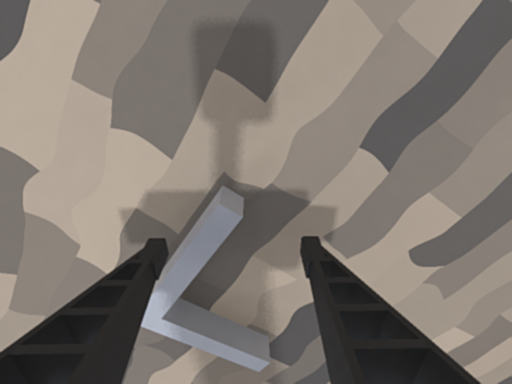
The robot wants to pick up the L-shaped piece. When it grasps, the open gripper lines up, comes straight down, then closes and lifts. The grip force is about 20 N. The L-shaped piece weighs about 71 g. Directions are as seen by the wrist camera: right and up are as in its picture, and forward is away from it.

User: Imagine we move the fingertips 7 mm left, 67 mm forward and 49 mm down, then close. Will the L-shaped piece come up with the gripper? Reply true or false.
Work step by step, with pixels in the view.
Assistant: Open fingertips: (186, 294) and (276, 292)
Their height above the table: 9 mm
Way in: a finger hits the L-shaped piece at (173, 303).
Answer: false

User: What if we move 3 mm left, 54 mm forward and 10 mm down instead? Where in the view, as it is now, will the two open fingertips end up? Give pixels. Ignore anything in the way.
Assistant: (189, 245) and (284, 243)
